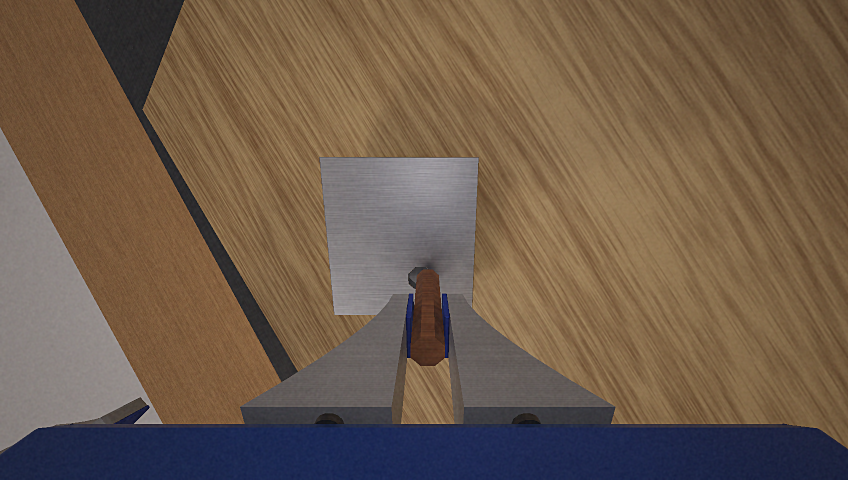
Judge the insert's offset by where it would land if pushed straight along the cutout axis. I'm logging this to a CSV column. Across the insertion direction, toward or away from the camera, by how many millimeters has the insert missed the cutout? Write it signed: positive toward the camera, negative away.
1
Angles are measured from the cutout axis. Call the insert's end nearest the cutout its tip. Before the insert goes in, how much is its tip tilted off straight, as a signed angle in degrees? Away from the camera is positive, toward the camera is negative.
-3°
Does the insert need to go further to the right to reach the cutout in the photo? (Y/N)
N
